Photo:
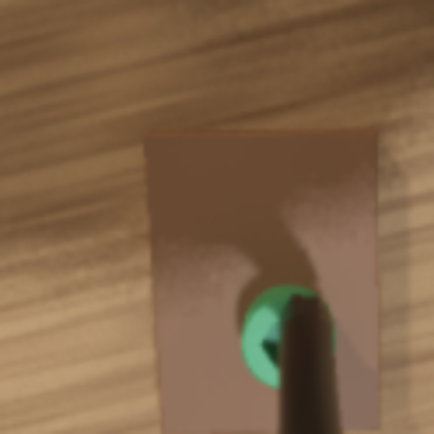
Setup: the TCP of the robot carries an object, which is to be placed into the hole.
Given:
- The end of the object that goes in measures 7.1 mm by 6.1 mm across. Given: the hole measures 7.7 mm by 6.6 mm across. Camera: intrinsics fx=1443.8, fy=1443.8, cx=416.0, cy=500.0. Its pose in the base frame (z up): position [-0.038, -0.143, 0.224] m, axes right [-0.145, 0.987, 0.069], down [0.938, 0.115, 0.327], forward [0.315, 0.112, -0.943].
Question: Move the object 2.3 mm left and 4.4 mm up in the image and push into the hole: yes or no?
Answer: No. That move goes the wrong way. Swing the object's tail end 6 degrees up in the image, pivoting on its tip. Turn it 2 degrees counterclockwise, as seen from its tail end. Shift the object 2.3 mm left and 4.4 mm down in the image. Then guide it straight in.
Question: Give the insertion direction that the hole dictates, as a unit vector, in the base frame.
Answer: [0.00, 0.00, -1.00]
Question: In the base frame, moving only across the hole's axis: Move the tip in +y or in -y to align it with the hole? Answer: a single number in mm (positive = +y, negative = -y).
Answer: -1.7
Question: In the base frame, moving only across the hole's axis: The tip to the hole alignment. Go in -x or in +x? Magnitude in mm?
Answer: +x, 4.7 mm
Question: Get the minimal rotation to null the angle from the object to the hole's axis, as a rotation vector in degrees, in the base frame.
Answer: [2, -6, 0]
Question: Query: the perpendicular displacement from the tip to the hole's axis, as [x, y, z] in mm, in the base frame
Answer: [4.7, -1.7, 0.0]
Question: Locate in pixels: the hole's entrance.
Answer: (288, 344)
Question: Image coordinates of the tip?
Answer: (304, 316)
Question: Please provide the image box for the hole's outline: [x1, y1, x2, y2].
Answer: [262, 320, 315, 368]
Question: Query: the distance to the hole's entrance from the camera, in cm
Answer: 19.9 cm
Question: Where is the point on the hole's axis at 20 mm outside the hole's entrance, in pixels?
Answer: (286, 381)
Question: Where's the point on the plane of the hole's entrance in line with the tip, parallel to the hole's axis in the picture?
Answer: (304, 312)
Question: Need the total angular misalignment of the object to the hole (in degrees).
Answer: 6 degrees
